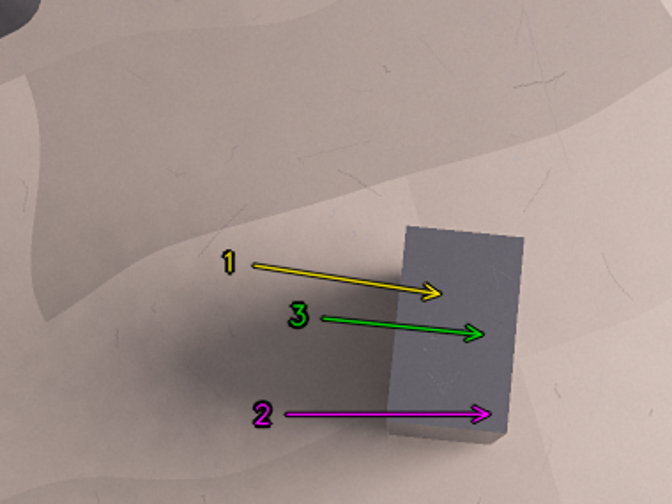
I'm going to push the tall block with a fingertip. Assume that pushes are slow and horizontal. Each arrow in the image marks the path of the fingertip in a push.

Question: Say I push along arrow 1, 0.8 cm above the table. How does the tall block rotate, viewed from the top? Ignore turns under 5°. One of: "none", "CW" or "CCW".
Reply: CW
